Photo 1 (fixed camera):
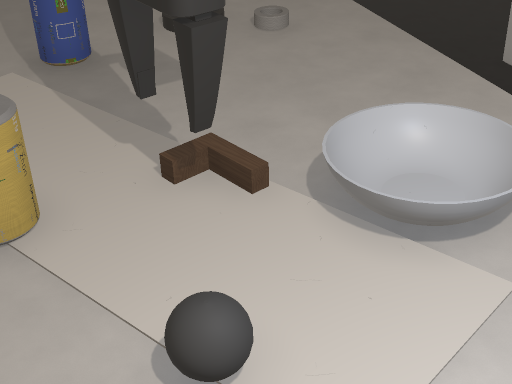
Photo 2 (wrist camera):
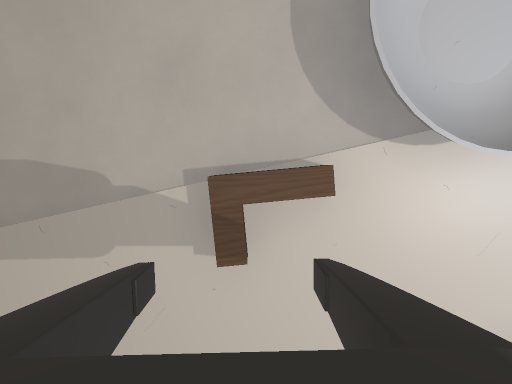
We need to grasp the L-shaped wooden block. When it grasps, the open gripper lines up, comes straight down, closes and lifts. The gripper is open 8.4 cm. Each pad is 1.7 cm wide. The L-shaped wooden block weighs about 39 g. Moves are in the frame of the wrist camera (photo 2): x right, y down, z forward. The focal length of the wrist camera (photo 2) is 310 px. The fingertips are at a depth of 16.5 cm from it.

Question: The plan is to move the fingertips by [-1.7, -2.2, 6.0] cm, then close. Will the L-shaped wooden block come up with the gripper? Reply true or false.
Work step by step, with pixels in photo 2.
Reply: Open fingertips: [158, 223] and [274, 221]
Their height above the table: 0.7 cm
Way in: clear.
The fingers overlap it by 1.8 cm from their tips.
Width at the pads: 2.1 cm
Once gripped, the pads press on it head-on.
Weight: about 39 g
Center of mass: [257, 200], 2.6 cm horizontally from the middle of where it's gripped
The pads can hold that.
Answer: true

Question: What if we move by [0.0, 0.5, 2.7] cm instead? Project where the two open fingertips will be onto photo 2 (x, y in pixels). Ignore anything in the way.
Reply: [169, 273] and [305, 270]

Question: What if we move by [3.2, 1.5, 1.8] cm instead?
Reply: [220, 294] and [362, 291]

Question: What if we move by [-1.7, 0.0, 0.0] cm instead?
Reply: [123, 277] and [281, 273]

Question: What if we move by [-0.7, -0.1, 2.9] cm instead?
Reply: [159, 262] and [293, 259]
